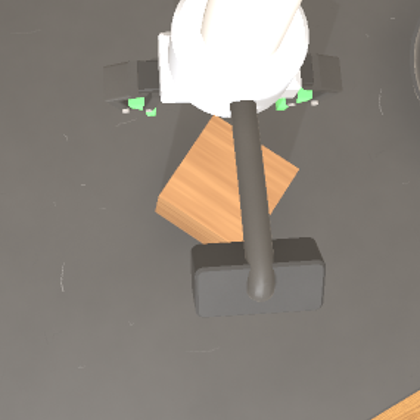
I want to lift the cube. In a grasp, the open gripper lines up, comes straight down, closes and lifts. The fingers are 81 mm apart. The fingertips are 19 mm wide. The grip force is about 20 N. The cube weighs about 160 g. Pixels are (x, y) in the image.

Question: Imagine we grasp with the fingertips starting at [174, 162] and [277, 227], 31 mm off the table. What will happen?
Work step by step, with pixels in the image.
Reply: Way in: clear.
The fingers overlap it by 33 mm from their tips.
Width at the pads: 65 mm
Once gripped, the pads press on it about 5° from head-on.
Weight: about 160 g
Center of mass: [223, 191], 1 mm horizontally from the middle of where it's gripped
The pads can hold that.
Answer: It's held firmly, and lifts cleanly.
